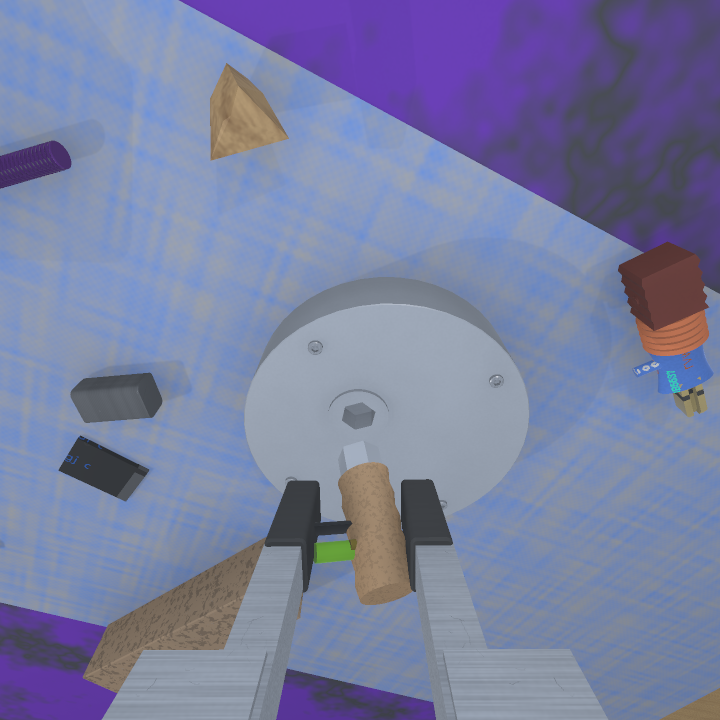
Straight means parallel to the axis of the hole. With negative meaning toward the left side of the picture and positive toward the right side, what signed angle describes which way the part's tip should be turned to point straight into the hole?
+11.5°
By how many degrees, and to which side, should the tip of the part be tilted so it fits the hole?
11.5° to the right
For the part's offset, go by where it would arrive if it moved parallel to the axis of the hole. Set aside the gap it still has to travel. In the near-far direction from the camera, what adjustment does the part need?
Move it farther from the camera.
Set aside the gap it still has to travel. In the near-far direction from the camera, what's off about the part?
It's too near the camera.
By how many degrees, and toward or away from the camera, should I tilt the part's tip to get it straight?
16.7 degrees, away from the camera.
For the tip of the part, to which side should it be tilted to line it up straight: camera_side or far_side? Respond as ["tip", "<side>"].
["tip", "far_side"]
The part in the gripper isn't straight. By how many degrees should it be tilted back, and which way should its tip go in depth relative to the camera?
16.7°, tip away from the camera
